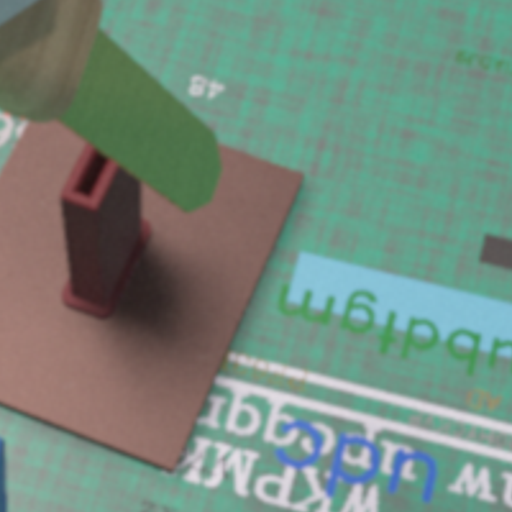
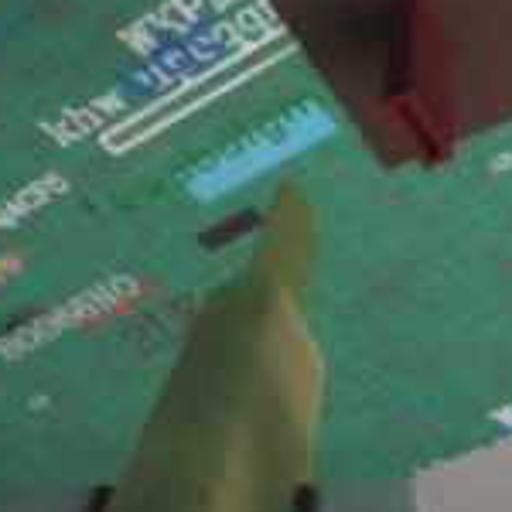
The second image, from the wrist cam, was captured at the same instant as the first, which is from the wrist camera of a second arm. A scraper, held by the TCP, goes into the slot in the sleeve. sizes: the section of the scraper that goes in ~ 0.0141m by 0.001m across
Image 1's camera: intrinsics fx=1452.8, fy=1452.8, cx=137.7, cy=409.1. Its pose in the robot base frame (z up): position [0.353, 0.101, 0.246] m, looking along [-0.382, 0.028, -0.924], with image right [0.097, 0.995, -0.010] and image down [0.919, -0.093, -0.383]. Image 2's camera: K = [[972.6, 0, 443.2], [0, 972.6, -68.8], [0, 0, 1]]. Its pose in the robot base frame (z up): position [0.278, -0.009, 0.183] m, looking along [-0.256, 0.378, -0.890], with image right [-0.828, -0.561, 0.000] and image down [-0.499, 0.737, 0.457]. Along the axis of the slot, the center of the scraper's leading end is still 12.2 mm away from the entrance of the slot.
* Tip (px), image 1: (215, 185)
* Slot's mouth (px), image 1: (100, 158)
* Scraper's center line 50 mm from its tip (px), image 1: (98, 90)
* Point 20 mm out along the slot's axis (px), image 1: (96, 95)
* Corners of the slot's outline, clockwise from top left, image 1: (110, 122), (124, 126), (89, 195), (75, 190)
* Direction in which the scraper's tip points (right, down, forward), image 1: [0.38, 0.13, 0.92]
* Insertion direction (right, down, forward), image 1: [0.01, 0.38, 0.92]
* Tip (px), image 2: (303, 197)
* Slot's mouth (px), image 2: (417, 132)
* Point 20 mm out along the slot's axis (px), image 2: (415, 197)
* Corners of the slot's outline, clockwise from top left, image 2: (394, 108), (405, 103), (440, 155), (428, 160)
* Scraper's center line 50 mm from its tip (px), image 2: (275, 293)
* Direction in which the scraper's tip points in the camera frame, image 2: [-0.06, -0.02, 1.00]
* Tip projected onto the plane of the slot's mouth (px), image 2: (310, 158)
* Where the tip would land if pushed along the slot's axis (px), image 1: (213, 221)
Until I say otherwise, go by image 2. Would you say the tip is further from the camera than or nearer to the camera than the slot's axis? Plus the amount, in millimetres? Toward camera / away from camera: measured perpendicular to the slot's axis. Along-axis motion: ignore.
Further, 10.1 mm
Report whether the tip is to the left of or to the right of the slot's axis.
Left
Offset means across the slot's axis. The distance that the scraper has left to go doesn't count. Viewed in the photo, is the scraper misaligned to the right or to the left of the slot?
Left
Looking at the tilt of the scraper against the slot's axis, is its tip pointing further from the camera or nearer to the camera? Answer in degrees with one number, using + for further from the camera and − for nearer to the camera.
26
